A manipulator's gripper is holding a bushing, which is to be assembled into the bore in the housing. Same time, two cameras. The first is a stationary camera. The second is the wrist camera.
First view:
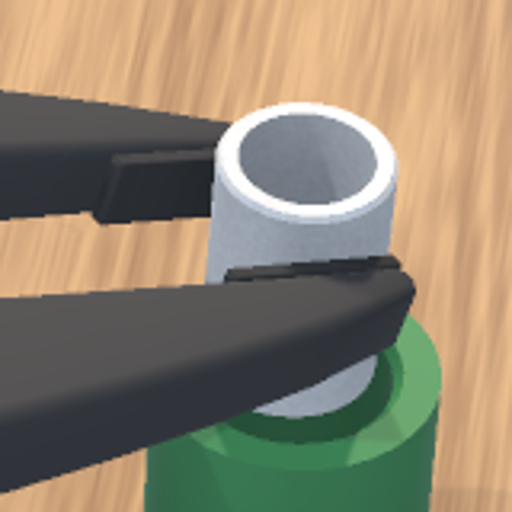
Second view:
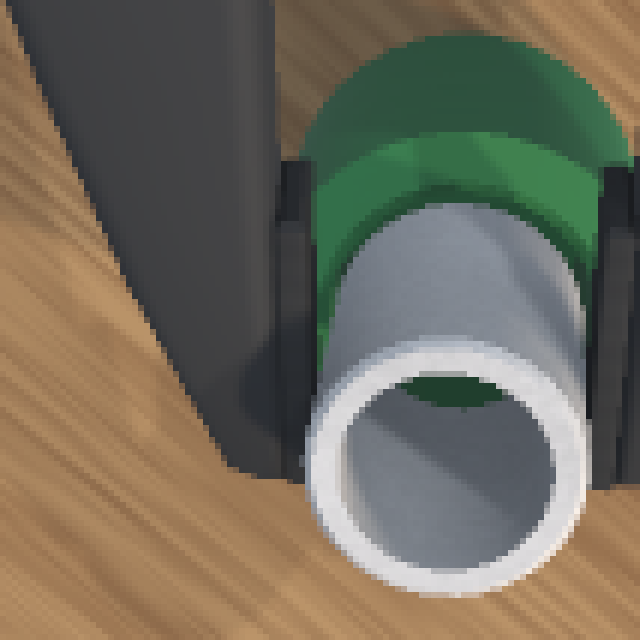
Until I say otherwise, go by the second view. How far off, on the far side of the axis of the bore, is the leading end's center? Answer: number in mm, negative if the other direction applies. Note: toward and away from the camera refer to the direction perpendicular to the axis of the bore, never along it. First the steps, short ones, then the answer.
The second view: leading end at (459, 322), bore at (463, 327)
The first view: leading end at (287, 356), bore at (295, 370)
Let g be the gap along the axis, d the offset away from the second view's camera, and s the offset to the right in the second view
s ≈ -0.3 mm
In the second view it looks -0.3 mm out along the axis: 0.35 g + 0.94 d = -0.3
In the first view it looks 1.3 mm out along the axis: 0.74 g + 0.41 d + 0.53 s = 1.3
Solving: g = 2.7 mm, d = -1.3 mm
So: -1.3
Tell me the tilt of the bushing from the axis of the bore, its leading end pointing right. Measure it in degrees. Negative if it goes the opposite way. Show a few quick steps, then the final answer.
Leading end at (459, 322)
20 mm back along its center line: (448, 442)
If it were straight, that would be at (457, 438)
The difference has a component of 8.5 px left
At about 16.64 px/mm, that's 8.5 / 16.64 = 0.5 mm
Its rear end leans asin(0.5 / 20) = 1° that way, so its leading end points right
So: 1
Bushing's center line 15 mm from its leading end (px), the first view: (299, 236)
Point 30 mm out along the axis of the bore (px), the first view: (312, 125)
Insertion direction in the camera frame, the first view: [-0.02, 0.67, 0.74]
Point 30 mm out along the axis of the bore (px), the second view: (461, 510)
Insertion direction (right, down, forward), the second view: [0.02, -0.42, 0.91]
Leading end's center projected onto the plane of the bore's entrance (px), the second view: (459, 308)
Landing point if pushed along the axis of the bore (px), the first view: (285, 377)
